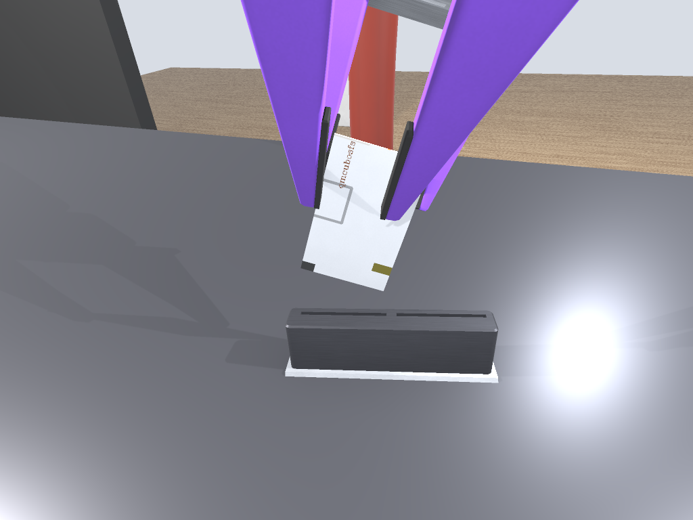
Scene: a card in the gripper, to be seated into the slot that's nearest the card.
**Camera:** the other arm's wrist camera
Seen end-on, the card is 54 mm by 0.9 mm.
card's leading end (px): (342, 279)
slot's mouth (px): (343, 313)
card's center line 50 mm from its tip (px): (364, 208)
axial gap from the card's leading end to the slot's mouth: 24.4 mm
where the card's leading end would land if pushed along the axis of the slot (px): (344, 311)
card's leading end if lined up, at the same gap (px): (341, 282)
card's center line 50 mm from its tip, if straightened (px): (337, 205)
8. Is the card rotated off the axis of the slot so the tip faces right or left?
left
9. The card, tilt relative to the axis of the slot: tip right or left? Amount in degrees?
left, 18°
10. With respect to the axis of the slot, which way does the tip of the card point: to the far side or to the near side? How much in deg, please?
far side, 2°
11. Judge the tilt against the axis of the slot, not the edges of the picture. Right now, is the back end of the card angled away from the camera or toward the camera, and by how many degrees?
Toward the camera, 2 degrees
